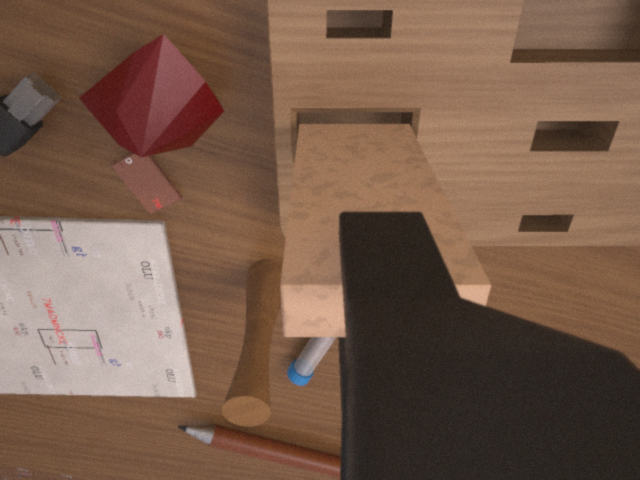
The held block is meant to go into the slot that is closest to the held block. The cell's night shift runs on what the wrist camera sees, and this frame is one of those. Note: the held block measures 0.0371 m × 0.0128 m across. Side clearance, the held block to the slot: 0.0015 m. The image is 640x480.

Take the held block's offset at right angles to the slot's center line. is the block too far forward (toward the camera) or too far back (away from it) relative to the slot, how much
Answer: too far back, 1 mm
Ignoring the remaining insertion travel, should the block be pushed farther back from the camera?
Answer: No.
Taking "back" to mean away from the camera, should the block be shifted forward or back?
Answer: forward
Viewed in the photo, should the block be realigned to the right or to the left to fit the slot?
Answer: Right
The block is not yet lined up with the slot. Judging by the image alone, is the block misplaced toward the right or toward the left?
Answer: Toward the left
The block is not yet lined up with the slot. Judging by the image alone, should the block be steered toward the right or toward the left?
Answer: Toward the right
